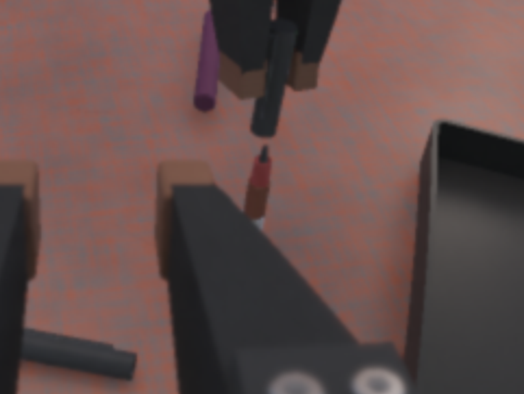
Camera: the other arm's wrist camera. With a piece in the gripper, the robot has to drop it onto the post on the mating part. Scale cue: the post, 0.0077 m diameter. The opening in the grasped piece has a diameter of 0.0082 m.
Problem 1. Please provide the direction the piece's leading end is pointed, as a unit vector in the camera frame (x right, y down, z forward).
[-0.02, 0.74, 0.67]
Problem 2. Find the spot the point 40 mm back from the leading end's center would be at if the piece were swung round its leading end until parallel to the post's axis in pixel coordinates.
(277, 38)
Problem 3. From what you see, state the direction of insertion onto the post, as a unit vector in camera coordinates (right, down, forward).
[0.02, 0.71, 0.70]
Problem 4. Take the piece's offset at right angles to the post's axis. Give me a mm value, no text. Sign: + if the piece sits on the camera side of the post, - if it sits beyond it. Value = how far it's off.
-3.0
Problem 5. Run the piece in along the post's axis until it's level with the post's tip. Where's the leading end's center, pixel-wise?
(261, 140)
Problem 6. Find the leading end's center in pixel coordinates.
(263, 130)
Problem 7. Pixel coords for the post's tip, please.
(265, 146)
